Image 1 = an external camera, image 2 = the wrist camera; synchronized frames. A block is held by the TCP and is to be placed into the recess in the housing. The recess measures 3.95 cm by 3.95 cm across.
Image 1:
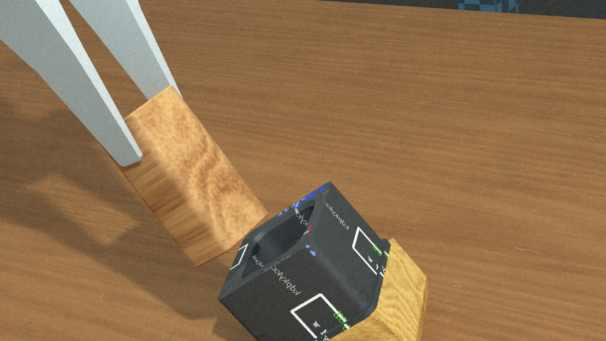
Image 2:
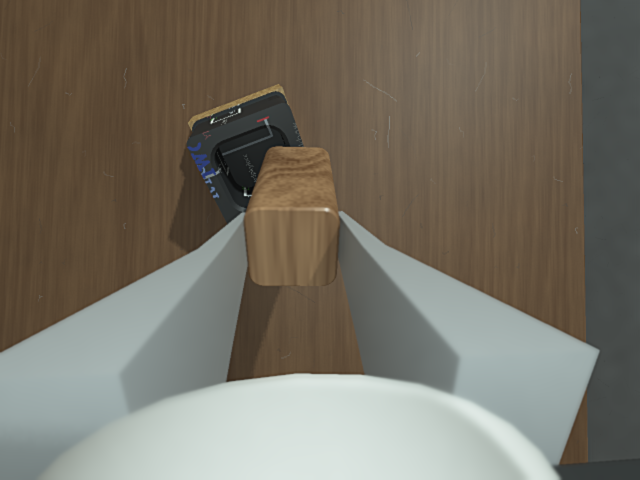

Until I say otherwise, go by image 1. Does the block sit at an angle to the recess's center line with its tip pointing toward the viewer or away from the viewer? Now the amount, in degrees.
8° toward
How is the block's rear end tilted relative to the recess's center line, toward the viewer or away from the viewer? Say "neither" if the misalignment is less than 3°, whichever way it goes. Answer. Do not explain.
away
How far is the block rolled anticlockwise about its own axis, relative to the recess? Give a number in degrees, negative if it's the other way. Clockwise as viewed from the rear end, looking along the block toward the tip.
-20
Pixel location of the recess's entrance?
[275, 239]
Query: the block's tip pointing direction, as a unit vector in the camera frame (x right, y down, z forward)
[0.59, 0.80, 0.12]
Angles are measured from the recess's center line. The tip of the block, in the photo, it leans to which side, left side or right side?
left
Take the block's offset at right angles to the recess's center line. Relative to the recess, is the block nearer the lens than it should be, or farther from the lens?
Nearer
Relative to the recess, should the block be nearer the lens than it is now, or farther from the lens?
Farther
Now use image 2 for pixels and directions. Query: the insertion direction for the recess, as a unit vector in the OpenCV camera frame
[-0.20, -0.46, 0.87]
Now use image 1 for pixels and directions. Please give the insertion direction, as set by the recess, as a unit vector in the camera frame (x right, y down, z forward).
[0.64, 0.72, 0.27]
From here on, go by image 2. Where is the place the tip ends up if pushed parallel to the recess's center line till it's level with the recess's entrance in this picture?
[293, 168]
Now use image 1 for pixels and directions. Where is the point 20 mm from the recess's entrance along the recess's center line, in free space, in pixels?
[247, 208]
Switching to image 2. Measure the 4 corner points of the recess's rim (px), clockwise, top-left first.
[207, 150], [278, 123], [302, 189], [239, 214]
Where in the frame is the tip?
[297, 177]
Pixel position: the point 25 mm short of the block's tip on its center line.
[296, 196]
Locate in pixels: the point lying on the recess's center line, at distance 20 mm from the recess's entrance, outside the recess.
[259, 182]
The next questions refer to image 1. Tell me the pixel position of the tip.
[232, 241]
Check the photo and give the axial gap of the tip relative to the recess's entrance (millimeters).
17.1
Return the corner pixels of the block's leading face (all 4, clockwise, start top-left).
[193, 269], [232, 233], [271, 212], [231, 249]
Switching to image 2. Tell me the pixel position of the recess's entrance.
[257, 171]
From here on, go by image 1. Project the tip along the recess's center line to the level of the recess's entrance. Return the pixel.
[256, 267]
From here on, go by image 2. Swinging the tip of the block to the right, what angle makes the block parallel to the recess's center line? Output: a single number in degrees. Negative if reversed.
-10
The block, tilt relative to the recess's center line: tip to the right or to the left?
right
